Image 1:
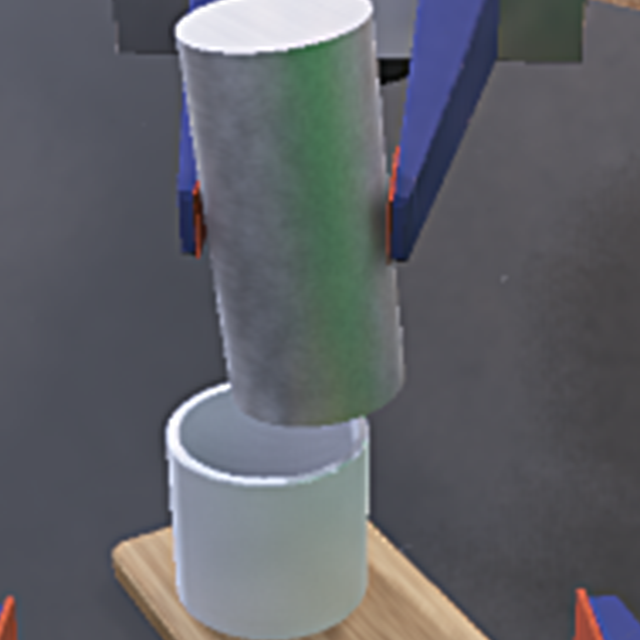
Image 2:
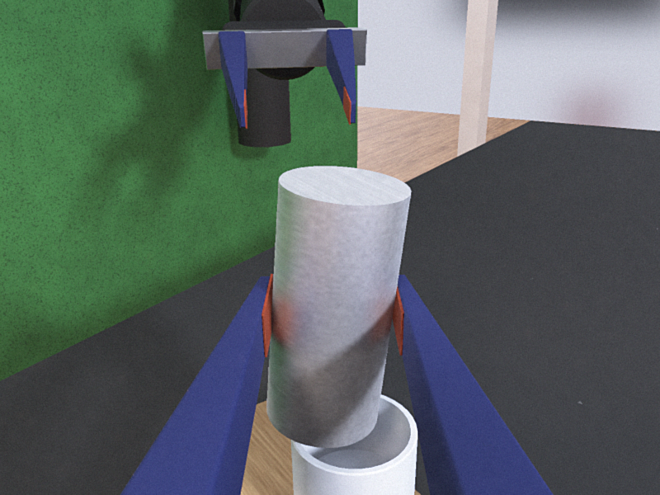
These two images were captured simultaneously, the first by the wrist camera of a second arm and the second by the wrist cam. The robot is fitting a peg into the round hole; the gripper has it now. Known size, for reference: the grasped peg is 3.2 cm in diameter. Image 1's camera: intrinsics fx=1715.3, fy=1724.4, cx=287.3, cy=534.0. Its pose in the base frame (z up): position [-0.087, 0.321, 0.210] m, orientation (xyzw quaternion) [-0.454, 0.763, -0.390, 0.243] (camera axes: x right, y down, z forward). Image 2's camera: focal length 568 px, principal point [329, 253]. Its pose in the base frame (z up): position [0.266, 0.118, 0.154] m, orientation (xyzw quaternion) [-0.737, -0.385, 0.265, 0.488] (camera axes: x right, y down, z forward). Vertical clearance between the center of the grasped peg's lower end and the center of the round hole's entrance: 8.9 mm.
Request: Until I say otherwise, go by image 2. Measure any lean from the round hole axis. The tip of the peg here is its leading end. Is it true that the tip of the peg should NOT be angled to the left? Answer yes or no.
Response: yes
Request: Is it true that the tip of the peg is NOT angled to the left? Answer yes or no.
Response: no
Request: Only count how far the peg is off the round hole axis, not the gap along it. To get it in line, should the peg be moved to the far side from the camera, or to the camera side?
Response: To the far side from the camera, 2.5 mm.
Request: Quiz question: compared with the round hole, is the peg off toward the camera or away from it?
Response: Toward it
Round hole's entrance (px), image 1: [267, 428]
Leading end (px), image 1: [317, 382]
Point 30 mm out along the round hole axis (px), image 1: [264, 282]
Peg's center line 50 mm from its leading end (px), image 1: [286, 120]
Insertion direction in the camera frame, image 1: [0.02, 0.82, 0.58]
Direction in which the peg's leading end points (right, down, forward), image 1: [0.12, 0.82, 0.55]
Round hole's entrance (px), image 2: [353, 427]
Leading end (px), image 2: [322, 408]
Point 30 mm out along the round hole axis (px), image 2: [353, 340]
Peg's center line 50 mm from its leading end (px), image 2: [338, 249]
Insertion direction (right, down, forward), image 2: [0.02, 0.92, 0.38]
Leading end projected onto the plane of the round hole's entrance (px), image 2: [322, 433]
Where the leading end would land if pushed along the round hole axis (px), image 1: [318, 424]
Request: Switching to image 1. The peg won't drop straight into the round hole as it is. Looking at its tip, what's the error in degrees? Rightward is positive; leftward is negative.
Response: +6°
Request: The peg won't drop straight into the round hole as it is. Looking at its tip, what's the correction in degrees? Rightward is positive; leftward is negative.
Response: -6°
